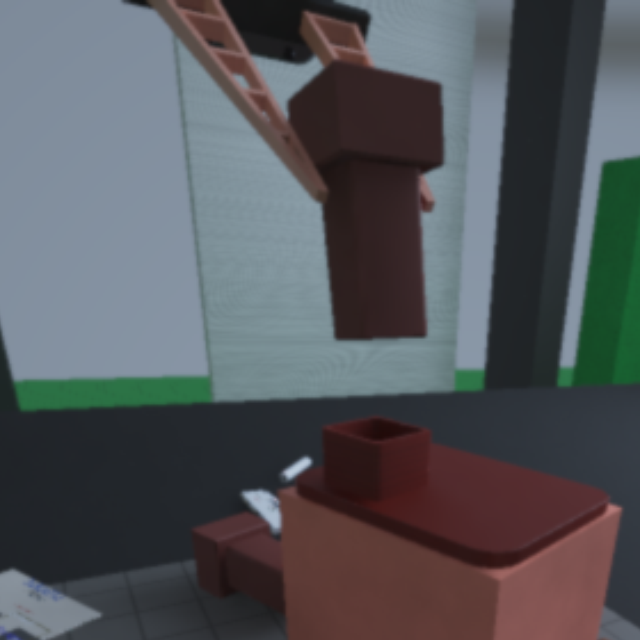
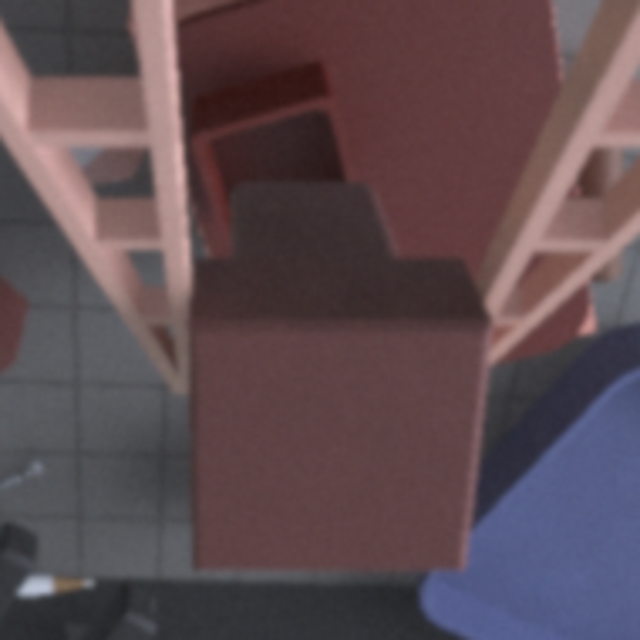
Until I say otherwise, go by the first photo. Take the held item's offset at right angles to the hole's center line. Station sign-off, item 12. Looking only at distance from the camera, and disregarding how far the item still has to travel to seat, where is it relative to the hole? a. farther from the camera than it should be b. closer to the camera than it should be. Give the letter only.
a
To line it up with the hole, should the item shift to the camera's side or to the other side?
the camera's side
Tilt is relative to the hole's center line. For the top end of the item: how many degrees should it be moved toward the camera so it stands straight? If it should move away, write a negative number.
+6°
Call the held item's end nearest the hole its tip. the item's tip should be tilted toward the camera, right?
no
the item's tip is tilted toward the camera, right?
yes
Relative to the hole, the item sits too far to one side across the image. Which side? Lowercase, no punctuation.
right
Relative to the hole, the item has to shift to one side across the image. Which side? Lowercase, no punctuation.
left
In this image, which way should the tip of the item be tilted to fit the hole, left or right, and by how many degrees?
Left, 5 degrees
